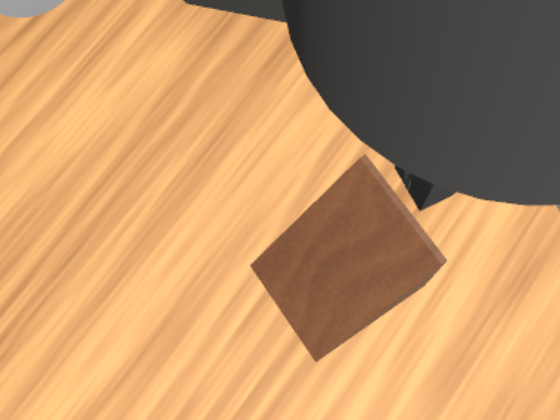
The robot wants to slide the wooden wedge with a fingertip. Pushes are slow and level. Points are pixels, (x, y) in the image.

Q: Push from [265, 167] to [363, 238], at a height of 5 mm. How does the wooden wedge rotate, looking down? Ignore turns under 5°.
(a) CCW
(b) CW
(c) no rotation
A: b
